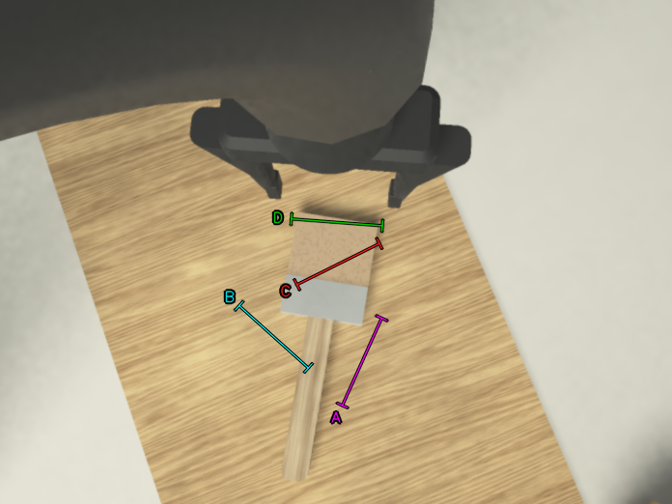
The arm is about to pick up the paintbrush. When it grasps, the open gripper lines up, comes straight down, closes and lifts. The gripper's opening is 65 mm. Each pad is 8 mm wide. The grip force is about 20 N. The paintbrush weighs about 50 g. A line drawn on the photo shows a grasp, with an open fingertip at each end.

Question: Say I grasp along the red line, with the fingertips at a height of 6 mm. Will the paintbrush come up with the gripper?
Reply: No
